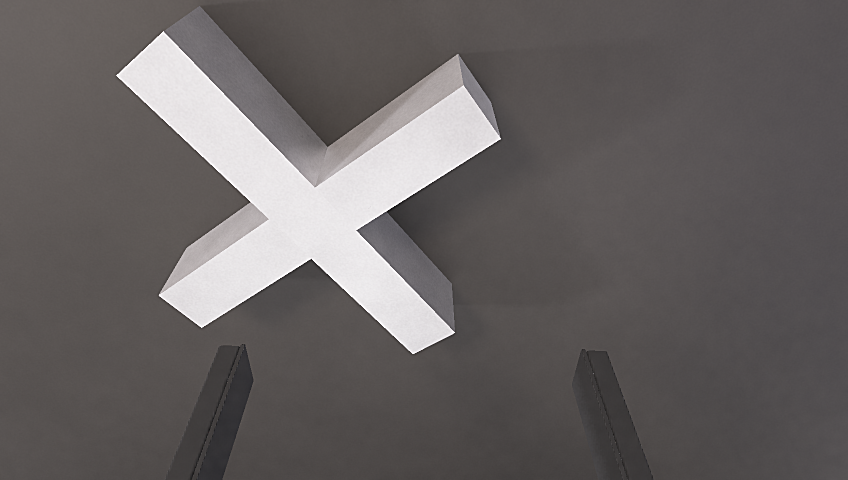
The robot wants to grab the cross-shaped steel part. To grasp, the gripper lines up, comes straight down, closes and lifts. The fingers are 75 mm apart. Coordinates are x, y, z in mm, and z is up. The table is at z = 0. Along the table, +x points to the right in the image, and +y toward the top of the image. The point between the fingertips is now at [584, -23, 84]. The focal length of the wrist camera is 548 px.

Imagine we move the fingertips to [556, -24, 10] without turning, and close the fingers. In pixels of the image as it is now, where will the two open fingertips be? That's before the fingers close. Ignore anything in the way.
[224, 199] and [445, 203]

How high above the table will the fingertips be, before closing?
10 mm

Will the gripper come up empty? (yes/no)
no

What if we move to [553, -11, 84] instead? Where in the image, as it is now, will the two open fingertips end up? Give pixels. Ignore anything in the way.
[97, 323] and [445, 328]

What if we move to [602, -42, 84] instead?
[335, 413] and [635, 417]
